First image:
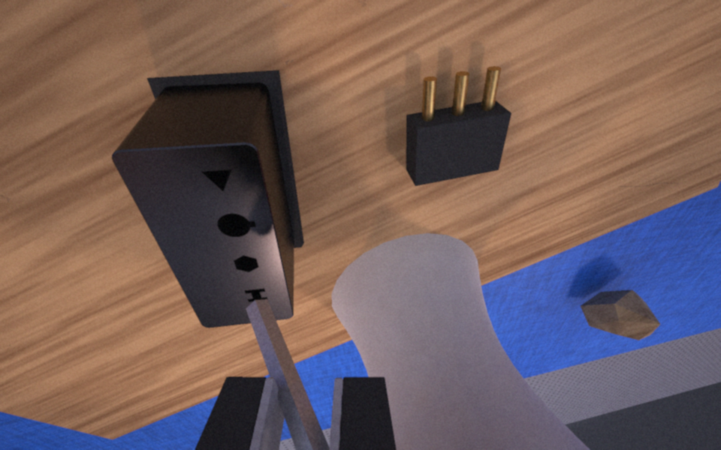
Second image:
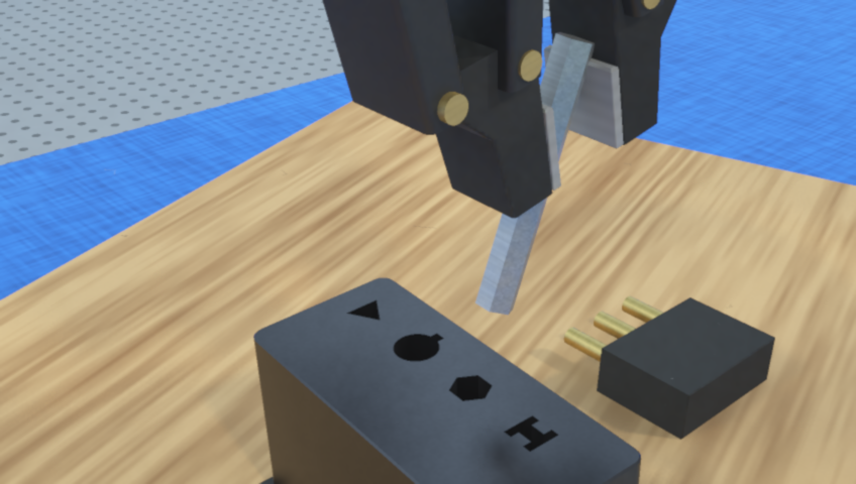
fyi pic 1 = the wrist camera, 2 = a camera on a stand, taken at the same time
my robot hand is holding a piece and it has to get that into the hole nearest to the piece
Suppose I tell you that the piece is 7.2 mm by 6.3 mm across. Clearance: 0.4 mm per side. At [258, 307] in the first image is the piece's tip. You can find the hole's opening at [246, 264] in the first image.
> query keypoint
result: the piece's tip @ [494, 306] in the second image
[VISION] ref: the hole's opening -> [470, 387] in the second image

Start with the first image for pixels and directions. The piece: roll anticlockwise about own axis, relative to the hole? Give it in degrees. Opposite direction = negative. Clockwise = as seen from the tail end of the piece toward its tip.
2.8
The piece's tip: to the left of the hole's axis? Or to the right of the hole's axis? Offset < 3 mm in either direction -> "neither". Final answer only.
Right
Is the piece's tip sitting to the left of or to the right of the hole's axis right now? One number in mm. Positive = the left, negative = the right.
-5
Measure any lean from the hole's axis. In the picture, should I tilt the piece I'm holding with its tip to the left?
No
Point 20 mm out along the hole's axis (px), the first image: [238, 317]
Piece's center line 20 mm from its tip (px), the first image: [281, 366]
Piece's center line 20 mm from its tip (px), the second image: [525, 202]
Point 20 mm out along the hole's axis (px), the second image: [469, 297]
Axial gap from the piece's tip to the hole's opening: 17 mm
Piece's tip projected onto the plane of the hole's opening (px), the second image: [494, 380]
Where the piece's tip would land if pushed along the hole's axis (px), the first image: [262, 264]
